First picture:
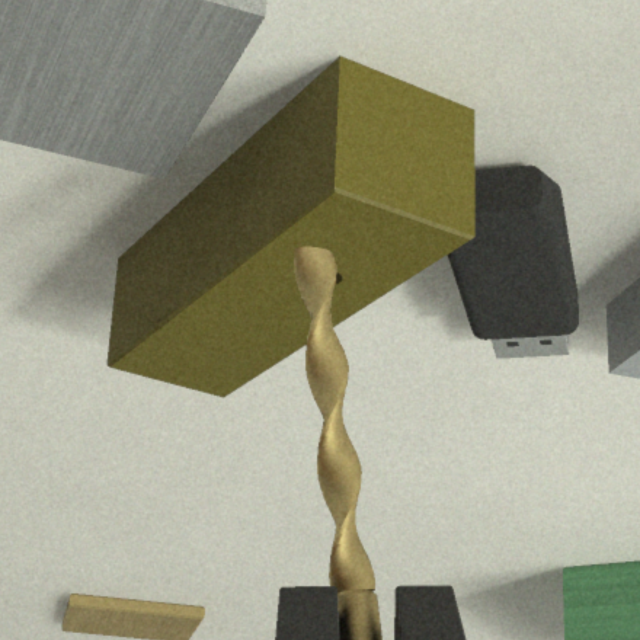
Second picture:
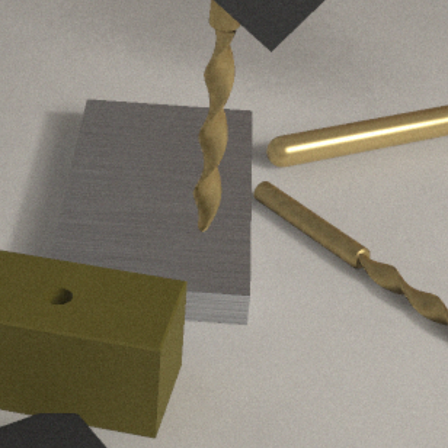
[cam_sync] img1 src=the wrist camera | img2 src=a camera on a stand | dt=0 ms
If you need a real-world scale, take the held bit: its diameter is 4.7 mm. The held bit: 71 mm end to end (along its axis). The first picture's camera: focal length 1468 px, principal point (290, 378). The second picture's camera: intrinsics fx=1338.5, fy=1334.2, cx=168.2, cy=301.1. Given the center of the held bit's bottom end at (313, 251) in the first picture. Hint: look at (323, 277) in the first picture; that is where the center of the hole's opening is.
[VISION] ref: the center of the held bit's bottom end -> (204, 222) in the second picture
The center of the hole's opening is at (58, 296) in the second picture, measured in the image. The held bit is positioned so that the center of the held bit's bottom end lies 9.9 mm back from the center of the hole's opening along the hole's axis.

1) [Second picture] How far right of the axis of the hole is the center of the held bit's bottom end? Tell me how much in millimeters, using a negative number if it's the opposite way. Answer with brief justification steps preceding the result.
Leading end at (204, 222), hole at (58, 296)
Gap along the axis ≈ 9.9 mm
Pushed straight in, it lands at (200, 271)
Its miss has a component of 141.1 px right
Scale that way ≈ 5.89 px/mm
Offset = 141.1 / 5.89 = 24.0 mm
Final answer: 24.0
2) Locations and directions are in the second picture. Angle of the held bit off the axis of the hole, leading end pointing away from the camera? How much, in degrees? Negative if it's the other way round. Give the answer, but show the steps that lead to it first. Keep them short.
Leading end at (204, 222)
30 mm back along its center line: (219, 75)
If it were straight, that would be at (216, 60)
The difference has a component of 13.2 px toward the camera
At about 2.85 px/mm, that's 13.2 / 2.85 = 4.6 mm
Its back end leans asin(4.6 / 30) = 9° that way, so its leading end points away from the camera
Final answer: 9
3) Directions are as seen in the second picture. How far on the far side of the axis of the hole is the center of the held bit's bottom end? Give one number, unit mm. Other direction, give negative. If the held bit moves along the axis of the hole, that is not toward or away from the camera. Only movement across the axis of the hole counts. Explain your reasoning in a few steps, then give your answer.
The second picture: leading end at (204, 222), hole at (58, 296)
The first picture: leading end at (313, 251), hole at (323, 277)
Let g be the gap along the axis, d the offset away from the second picture's camera, and s the offset to the right in the second picture
s ≈ 24.0 mm
In the second picture it looks 12.5 mm out along the axis: 0.81 g + 0.58 d - 0.04 s = 12.5
In the first picture it looks -1.3 mm across the axis (right is positive): -0.95 d + 0.31 s = -1.3
Solving: g = 10.0 mm, d = 9.2 mm
Final answer: 9.2
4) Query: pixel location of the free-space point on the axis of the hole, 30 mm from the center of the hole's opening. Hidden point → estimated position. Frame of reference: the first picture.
(314, 496)
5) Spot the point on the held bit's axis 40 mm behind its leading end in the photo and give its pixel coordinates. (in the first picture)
(354, 603)
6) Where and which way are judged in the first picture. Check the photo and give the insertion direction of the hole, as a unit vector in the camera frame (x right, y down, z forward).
[0.05, -0.92, 0.39]
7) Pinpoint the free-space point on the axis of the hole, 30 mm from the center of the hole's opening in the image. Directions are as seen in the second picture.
(58, 137)
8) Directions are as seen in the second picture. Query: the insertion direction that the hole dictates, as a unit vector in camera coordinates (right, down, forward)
[-0.05, 0.81, 0.58]
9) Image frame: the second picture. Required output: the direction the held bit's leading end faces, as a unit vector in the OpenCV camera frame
[-0.06, 0.71, 0.70]
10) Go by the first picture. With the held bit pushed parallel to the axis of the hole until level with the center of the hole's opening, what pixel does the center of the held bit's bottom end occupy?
(317, 175)
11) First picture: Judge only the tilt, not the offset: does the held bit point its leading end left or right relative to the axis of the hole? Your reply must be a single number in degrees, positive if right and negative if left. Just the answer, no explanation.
-9
